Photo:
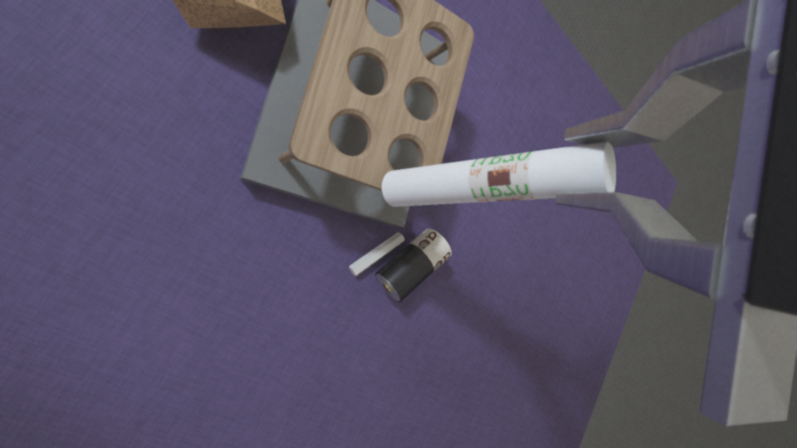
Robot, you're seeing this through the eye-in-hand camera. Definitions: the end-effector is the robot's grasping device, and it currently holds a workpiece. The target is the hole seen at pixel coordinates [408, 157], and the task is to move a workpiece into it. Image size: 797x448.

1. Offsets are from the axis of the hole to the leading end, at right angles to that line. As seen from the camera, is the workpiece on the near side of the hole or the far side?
near
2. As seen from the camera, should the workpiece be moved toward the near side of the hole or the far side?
far
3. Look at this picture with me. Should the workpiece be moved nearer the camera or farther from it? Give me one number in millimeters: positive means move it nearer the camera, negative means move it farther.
-15.0 mm
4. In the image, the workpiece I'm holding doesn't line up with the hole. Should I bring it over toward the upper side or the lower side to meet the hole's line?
upper
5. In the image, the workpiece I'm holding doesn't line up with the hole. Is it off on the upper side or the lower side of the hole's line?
lower
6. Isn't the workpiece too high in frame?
No
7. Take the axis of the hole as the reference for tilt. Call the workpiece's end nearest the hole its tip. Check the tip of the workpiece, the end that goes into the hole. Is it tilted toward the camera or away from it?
Toward the camera
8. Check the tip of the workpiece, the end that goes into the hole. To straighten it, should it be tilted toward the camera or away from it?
Away from it
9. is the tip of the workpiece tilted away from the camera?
no
